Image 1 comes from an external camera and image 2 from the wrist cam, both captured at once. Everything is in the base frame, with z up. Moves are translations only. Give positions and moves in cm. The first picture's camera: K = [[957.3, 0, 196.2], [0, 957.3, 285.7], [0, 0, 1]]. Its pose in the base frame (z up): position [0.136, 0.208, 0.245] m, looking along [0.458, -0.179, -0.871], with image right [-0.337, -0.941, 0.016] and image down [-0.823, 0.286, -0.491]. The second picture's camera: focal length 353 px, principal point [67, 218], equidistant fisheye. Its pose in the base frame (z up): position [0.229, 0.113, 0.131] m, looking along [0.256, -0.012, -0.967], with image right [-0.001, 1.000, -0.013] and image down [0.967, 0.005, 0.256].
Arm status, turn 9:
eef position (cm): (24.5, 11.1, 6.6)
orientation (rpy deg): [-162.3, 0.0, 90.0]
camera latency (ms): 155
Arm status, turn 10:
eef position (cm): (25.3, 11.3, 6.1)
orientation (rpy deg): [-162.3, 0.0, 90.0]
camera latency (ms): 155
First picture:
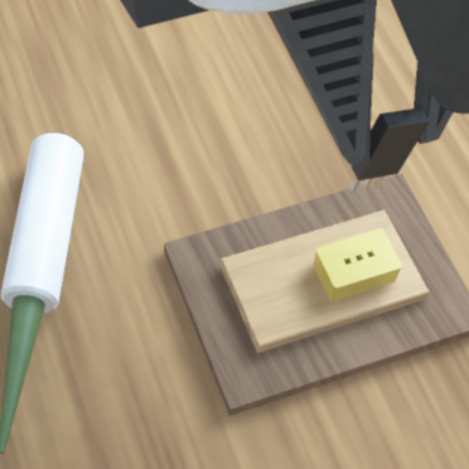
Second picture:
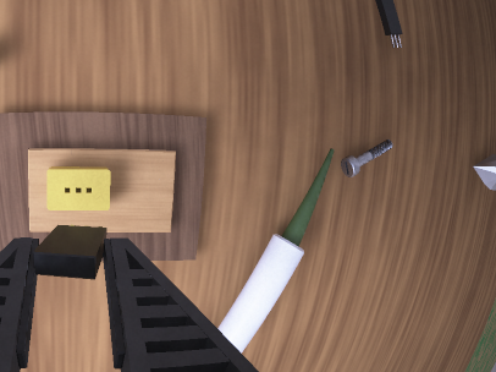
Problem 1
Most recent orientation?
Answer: [-162.3, 0.0, 90.0]

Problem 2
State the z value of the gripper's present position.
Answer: 6.1
